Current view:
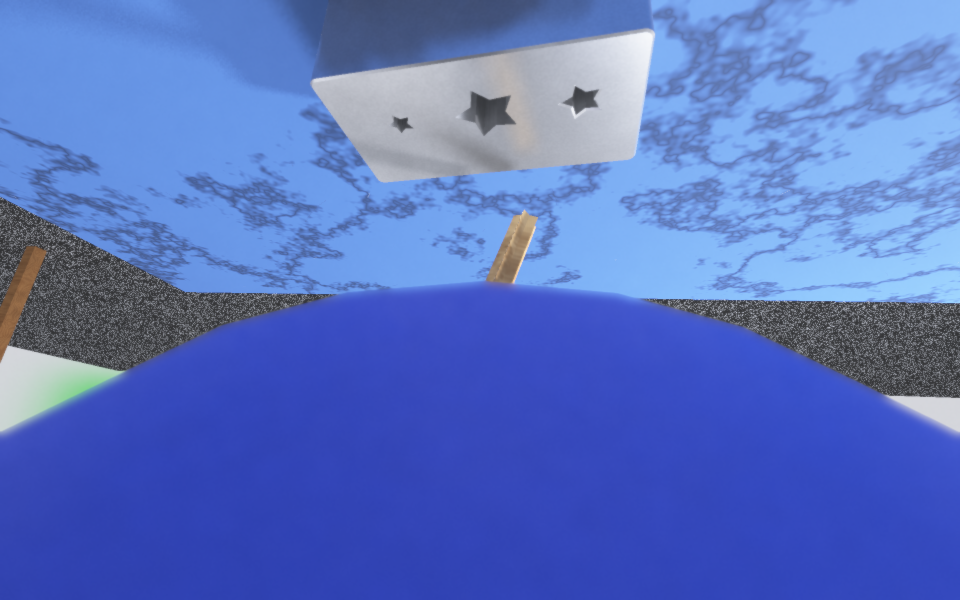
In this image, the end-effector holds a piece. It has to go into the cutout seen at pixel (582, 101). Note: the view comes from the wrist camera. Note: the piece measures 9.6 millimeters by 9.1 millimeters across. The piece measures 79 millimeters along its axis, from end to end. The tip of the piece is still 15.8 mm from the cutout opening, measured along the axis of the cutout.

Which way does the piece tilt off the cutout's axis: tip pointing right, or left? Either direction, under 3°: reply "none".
Right
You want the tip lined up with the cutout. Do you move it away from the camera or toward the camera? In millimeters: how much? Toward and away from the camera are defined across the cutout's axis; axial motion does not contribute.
Toward, 39.7 mm
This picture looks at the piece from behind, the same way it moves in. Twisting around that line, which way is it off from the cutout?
Clockwise.
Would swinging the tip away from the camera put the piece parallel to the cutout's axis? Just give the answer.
No
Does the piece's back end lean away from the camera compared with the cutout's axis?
No
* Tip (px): (526, 219)
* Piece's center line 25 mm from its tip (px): (505, 270)
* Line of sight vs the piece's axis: 49.0°
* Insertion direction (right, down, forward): [0.05, -0.94, 0.34]
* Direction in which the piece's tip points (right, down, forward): [0.35, -0.80, 0.49]
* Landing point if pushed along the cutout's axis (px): (527, 183)
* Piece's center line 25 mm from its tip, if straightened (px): (525, 281)
